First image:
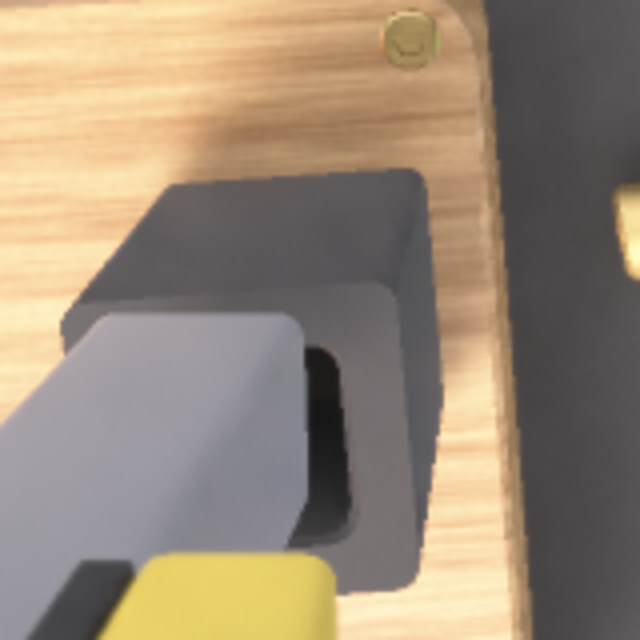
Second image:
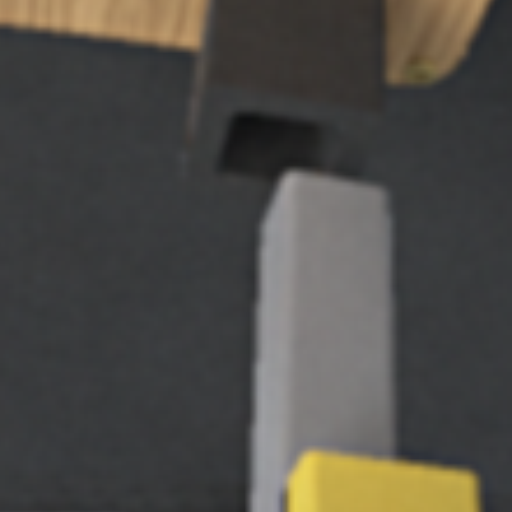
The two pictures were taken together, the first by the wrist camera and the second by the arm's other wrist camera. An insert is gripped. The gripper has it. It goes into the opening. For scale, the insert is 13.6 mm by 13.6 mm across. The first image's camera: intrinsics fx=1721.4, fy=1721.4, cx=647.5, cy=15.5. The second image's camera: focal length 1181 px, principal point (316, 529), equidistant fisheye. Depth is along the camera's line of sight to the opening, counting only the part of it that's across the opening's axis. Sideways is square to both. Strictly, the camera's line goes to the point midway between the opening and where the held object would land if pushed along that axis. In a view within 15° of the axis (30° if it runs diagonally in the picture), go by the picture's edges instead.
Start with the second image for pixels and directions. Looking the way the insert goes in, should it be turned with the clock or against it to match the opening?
Against it

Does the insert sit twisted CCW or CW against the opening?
It sits twisted 3° CW.

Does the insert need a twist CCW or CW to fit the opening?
It needs a 3° twist CCW.

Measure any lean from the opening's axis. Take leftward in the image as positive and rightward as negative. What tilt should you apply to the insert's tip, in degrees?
-2°

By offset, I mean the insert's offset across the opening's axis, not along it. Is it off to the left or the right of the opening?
right

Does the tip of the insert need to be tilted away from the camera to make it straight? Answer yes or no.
no

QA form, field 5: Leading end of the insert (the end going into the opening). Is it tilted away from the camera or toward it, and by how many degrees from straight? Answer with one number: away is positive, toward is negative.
3°
